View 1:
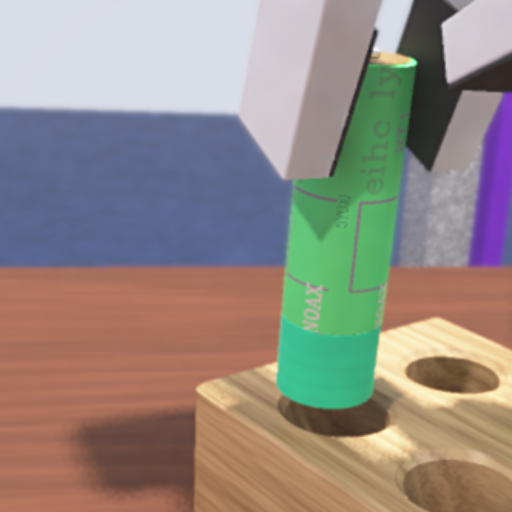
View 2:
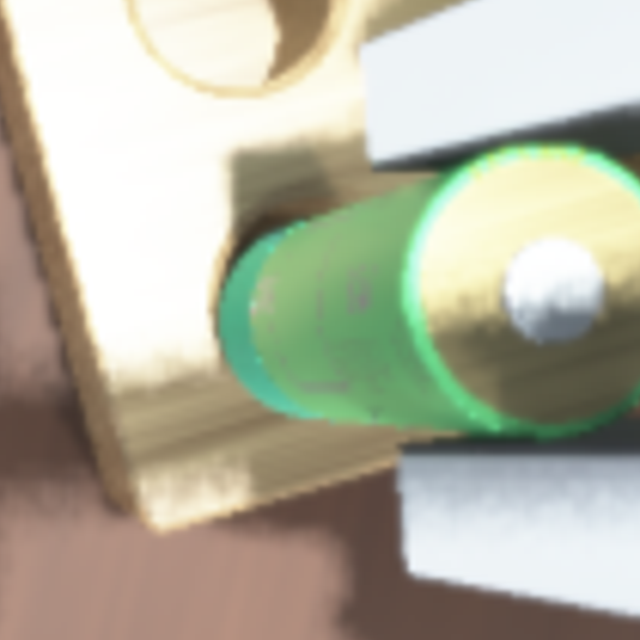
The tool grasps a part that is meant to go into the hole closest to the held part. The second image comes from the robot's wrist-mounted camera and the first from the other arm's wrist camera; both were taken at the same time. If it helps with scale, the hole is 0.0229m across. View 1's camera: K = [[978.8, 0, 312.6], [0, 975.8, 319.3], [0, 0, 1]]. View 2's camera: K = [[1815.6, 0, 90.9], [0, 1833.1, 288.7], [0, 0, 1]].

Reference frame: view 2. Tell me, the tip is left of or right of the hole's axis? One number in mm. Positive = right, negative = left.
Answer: -2.1
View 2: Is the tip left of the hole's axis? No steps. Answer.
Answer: Yes
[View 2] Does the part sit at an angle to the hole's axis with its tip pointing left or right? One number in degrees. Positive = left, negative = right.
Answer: 1
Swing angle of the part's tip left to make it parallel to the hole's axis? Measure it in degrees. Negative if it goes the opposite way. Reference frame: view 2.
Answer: -1
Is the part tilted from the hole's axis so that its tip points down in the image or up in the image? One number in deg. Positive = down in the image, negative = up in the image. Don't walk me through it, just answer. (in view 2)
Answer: 1
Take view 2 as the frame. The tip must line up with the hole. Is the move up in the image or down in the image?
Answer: Up
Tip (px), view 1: x=324, y=386
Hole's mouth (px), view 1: x=338, y=407
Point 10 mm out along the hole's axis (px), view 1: x=341, y=366
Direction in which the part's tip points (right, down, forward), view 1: [-0.09, 0.92, 0.39]
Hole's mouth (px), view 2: x=322, y=298
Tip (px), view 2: x=312, y=321
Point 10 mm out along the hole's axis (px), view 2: x=342, y=295
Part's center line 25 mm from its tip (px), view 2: x=375, y=313
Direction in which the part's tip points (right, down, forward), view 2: [-0.12, 0.05, 0.99]
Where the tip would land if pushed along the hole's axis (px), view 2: x=303, y=322
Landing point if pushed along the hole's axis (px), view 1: x=322, y=405
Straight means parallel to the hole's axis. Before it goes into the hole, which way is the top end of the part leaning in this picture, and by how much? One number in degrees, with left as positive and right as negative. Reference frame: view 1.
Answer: -2°
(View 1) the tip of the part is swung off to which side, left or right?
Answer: left
